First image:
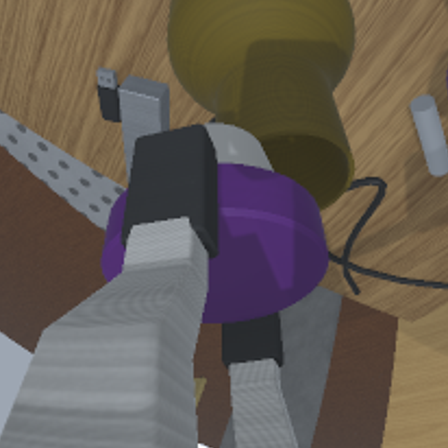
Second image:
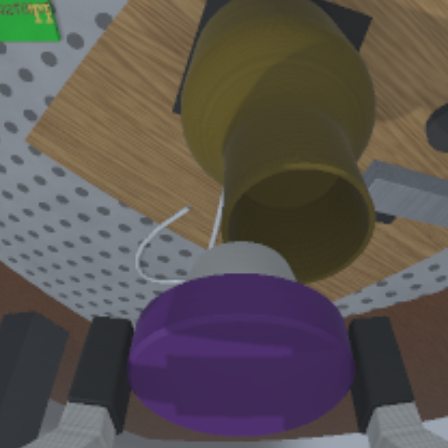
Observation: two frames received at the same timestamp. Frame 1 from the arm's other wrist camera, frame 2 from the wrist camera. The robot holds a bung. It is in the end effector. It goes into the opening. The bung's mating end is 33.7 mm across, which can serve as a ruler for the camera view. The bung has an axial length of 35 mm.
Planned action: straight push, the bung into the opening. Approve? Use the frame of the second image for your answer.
No. Move the bung 15 mm right and 15 mm closer to the camera. Then push it straight in.
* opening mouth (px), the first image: (286, 180)
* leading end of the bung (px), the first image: (213, 161)
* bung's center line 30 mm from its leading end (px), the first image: (215, 261)
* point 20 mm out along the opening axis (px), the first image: (296, 241)
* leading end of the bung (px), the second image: (240, 279)
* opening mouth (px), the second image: (299, 229)
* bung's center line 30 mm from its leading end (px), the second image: (240, 372)
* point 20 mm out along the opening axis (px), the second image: (309, 287)
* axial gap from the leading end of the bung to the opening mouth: 0 mm
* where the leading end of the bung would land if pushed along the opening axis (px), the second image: (240, 278)
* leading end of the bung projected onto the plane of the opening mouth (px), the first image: (213, 160)
